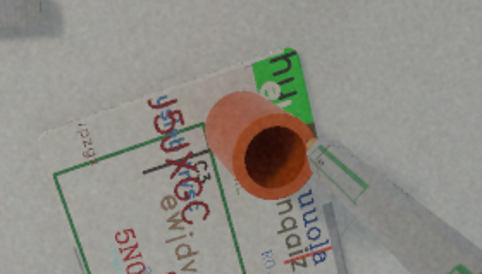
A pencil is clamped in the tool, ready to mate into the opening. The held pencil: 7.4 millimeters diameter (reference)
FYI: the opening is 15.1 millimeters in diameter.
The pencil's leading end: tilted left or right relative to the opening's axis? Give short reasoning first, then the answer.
Leading end at (308, 141)
50 mm back along its center line: (366, 193)
If it were straight, that would be at (386, 193)
The difference has a component of 19.2 px left
At about 6.18 px/mm, that's 19.2 / 6.18 = 3.1 mm
Its tail end leans asin(3.1 / 50) = 4° that way, so its leading end points right
So: Right
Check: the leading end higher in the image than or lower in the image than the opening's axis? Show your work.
Leading end at (308, 141), opening at (275, 157)
Gap along the axis ≈ 29.6 mm
Pushed straight in, it lands at (277, 120)
Its miss has a component of 37.4 px up in the image
Scale that way ≈ 4.23 px/mm
Offset = 37.4 / 4.23 = 8.8 mm
So: Higher
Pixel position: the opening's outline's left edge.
(244, 158)
